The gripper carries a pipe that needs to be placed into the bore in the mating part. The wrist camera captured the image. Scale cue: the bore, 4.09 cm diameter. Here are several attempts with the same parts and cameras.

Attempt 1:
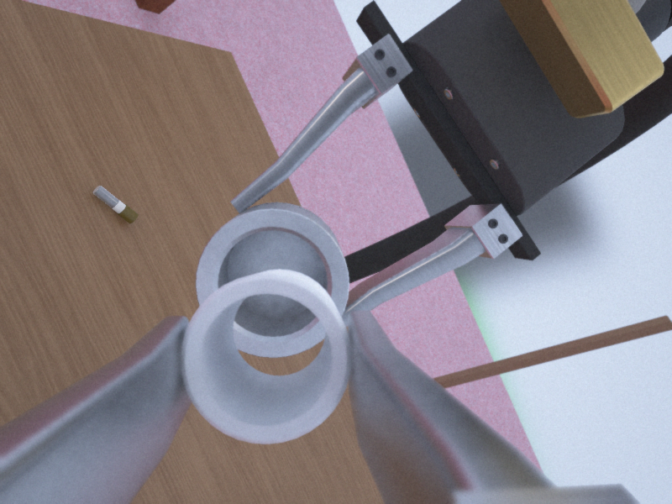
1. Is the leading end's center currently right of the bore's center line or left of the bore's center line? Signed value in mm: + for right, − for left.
+6

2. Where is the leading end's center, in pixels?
[279, 329]

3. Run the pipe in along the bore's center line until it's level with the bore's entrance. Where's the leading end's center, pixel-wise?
[283, 304]

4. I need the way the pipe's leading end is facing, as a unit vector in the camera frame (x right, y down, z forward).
[-0.05, 0.01, 1.00]

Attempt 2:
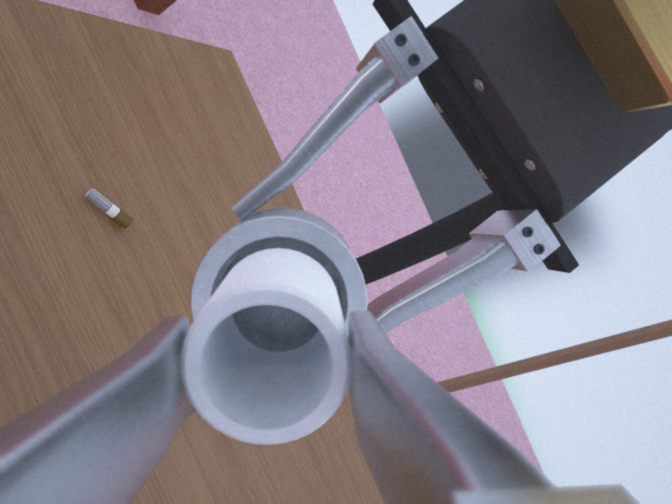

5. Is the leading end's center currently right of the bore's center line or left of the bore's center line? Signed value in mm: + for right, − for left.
0

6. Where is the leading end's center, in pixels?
[278, 307]

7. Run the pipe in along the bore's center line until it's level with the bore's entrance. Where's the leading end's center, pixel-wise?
[279, 305]

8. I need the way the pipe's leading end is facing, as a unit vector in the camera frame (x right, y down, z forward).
[-0.06, -0.17, 0.98]

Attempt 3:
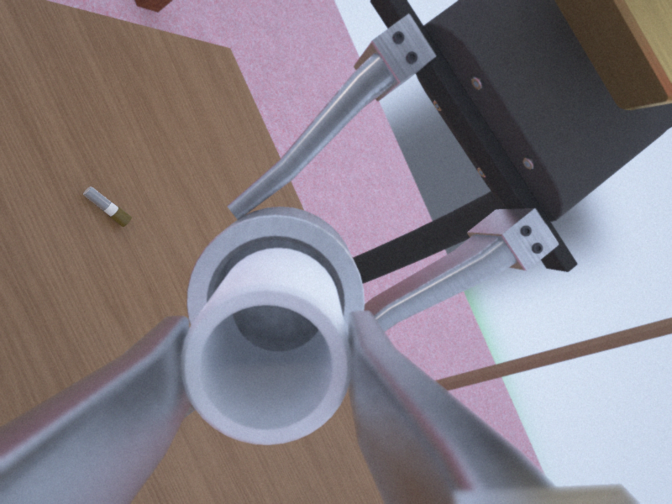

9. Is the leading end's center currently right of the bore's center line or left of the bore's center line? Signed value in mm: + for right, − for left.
+1

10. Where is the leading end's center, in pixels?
[278, 307]

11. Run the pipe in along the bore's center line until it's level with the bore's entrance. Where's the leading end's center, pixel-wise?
[279, 305]

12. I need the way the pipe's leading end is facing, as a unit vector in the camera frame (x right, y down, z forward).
[-0.06, -0.17, 0.98]

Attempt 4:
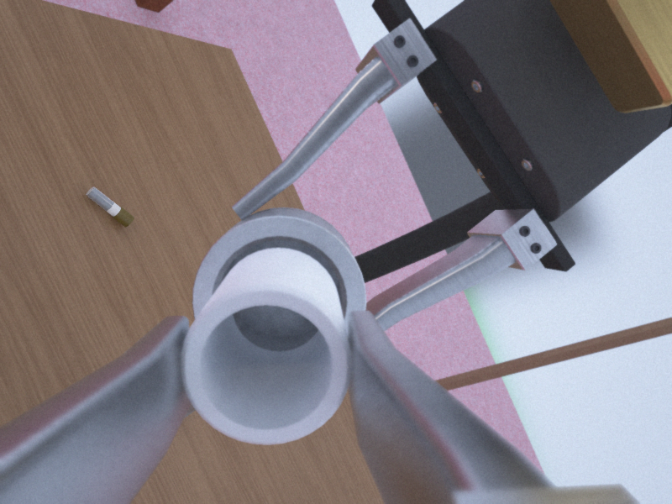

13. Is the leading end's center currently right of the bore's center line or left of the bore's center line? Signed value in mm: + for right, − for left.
0

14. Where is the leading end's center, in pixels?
[279, 307]

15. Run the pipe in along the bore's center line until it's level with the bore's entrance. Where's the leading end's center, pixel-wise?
[279, 302]

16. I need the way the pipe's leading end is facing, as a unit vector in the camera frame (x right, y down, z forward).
[-0.05, -0.17, 0.98]

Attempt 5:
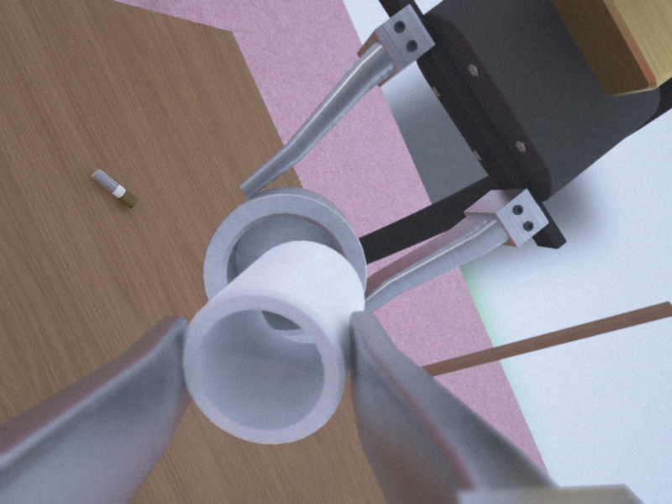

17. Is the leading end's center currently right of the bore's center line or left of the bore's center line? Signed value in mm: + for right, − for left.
+7

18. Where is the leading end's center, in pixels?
[303, 300]

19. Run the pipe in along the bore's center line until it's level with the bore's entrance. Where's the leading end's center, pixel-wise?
[304, 285]

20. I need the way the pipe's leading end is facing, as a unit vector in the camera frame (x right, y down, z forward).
[0.14, -0.24, 0.96]

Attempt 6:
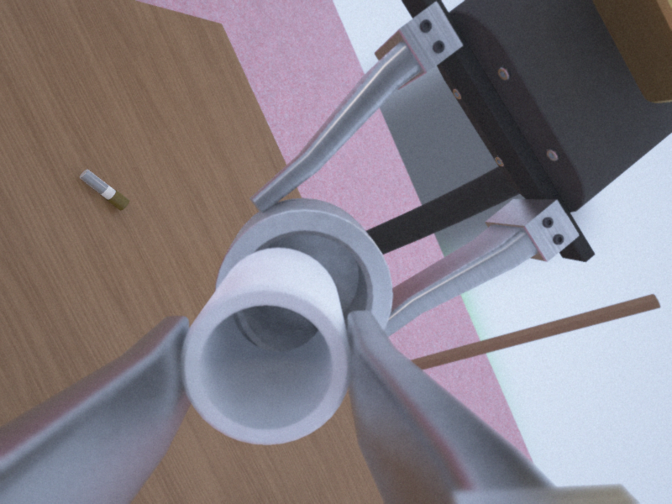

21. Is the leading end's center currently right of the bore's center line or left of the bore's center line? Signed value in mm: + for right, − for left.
-8

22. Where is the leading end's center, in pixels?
[279, 307]

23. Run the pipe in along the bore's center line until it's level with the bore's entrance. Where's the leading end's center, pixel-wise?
[279, 306]

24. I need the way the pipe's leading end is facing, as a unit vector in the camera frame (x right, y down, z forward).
[-0.05, -0.17, 0.98]

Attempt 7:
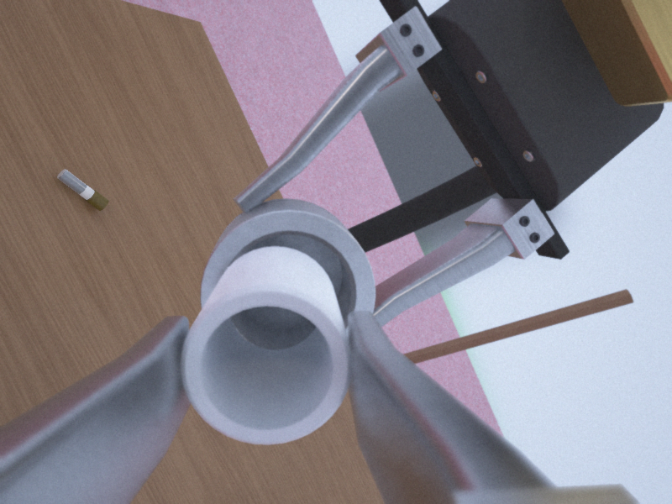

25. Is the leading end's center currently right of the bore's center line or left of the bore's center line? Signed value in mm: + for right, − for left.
-5

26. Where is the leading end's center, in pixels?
[275, 305]

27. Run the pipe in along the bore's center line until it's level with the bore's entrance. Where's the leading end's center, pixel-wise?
[275, 301]

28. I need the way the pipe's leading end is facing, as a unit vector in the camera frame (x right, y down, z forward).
[-0.08, -0.19, 0.98]

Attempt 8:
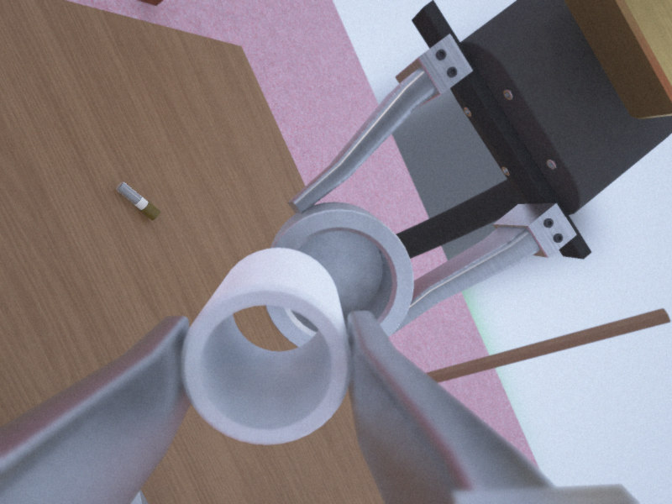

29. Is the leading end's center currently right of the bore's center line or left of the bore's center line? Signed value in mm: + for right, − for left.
-21

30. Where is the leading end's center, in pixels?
[279, 307]

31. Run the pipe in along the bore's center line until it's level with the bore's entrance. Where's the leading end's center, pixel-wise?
[282, 285]

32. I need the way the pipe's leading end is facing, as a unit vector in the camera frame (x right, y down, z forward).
[-0.05, -0.17, 0.98]
